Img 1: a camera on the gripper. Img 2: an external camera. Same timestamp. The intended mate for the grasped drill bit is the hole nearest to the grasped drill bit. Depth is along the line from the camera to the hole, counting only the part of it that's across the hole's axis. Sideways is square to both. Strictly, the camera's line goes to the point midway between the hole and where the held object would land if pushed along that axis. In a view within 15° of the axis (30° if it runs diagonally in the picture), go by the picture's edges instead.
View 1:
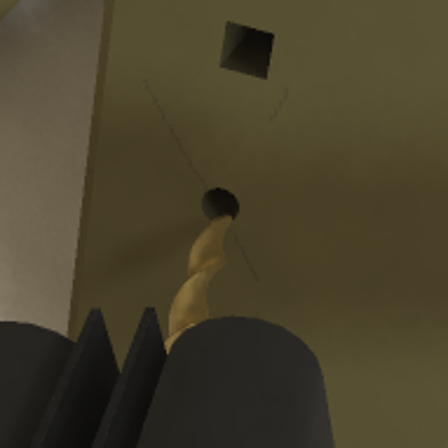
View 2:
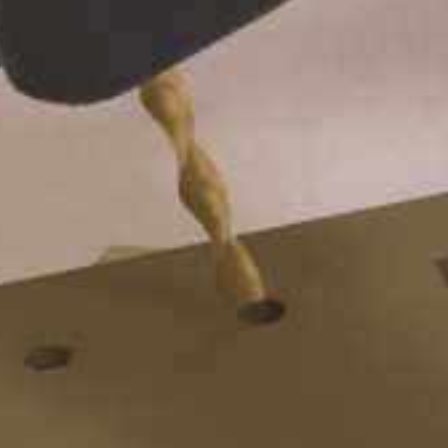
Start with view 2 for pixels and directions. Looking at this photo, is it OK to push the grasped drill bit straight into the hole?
No. Swing the grasped drill bit's back end 10° right and 5° to the far side, pivoting on its leading end. Move the grasped drill bit 1.2 mm right and 0.7 mm to the far side. Then guide it straight in.
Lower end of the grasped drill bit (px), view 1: (219, 225)
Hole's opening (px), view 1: (220, 205)
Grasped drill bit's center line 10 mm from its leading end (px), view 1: (199, 283)
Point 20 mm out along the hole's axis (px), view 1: (171, 289)
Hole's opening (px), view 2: (262, 312)
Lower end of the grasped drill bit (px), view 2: (243, 297)
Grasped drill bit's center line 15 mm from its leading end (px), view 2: (181, 139)
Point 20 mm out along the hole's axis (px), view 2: (226, 79)
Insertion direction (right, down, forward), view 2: [0.02, 0.83, 0.56]
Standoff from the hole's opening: 1.8 mm
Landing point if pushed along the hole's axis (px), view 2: (247, 318)
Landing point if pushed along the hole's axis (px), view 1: (223, 218)
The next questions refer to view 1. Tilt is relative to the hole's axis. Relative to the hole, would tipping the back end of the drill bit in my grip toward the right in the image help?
No
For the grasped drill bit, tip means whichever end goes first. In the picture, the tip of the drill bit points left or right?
left
